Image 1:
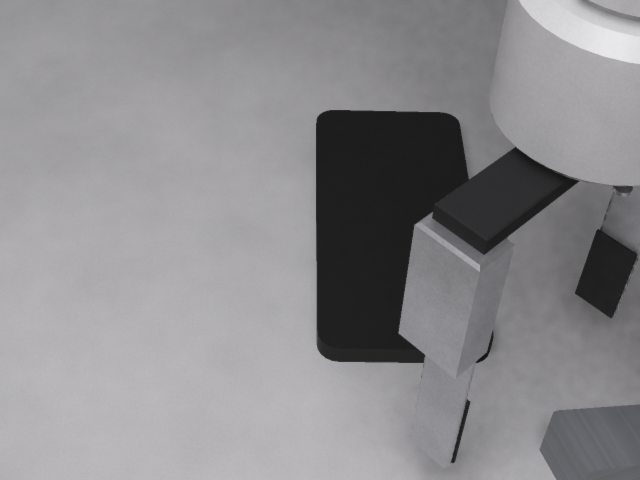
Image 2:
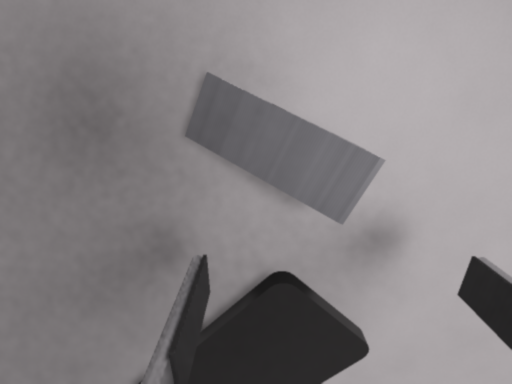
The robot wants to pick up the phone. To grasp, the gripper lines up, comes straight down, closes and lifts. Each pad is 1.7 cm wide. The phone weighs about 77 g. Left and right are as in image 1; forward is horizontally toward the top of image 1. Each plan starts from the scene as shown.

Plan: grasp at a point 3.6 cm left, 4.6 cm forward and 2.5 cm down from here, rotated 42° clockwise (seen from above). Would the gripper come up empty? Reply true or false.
false

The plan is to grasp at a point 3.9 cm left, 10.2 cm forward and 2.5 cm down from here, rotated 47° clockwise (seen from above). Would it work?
Yes

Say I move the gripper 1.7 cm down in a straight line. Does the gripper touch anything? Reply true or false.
false

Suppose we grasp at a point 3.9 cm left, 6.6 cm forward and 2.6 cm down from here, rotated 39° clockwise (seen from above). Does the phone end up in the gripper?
Yes.

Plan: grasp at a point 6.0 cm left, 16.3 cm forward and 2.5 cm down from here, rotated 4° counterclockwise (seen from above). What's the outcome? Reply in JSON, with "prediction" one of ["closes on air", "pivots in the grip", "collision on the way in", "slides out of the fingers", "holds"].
{"prediction": "slides out of the fingers"}

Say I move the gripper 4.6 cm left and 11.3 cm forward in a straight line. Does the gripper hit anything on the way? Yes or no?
No
